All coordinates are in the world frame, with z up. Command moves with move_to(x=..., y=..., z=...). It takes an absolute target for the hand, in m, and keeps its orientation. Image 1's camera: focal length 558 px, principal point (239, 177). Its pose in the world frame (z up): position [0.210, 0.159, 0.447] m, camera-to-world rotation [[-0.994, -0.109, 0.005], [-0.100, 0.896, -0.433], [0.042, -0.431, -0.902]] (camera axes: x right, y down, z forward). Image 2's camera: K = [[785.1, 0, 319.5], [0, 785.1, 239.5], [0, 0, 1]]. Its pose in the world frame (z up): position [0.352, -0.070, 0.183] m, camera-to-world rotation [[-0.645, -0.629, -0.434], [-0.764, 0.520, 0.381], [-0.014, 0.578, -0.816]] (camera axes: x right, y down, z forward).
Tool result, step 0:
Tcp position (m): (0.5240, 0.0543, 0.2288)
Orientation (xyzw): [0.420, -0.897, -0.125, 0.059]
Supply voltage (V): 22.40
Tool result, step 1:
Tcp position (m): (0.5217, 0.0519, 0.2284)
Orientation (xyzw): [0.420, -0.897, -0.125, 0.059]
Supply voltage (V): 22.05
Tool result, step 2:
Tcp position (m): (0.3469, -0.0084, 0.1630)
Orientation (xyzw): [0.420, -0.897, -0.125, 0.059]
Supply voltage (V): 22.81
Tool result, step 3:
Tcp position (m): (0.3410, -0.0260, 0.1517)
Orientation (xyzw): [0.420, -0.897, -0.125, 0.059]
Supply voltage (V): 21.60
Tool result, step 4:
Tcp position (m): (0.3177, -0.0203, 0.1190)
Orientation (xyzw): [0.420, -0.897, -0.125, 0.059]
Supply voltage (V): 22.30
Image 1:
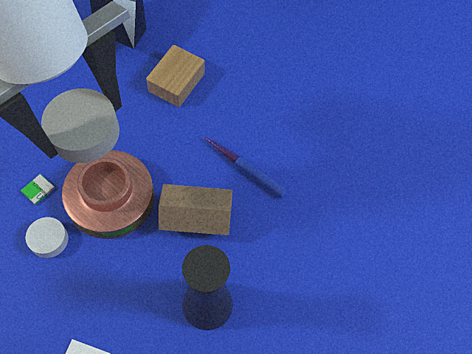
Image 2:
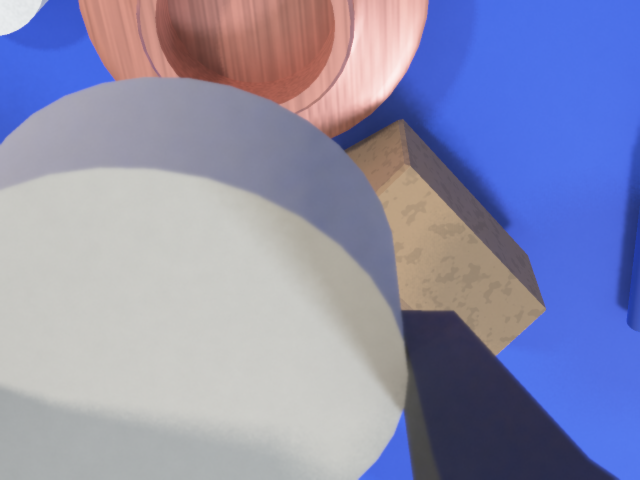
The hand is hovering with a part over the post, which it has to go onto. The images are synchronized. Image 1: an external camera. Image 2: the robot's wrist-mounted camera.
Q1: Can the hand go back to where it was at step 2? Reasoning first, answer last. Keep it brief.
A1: Now at (0.3177, -0.0203, 0.1190)
Move by (0.0292, 0.0119, 0.0440)
x: 0.3177 + 0.0292 = 0.3469
y: -0.0203 + 0.0119 = -0.0084
z: 0.1190 + 0.0440 = 0.1630
Final answer: move_to(x=0.3469, y=-0.0084, z=0.1630)

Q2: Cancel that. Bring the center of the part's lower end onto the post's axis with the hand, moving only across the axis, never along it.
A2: move_to(x=0.3180, y=-0.0201, z=0.1190)
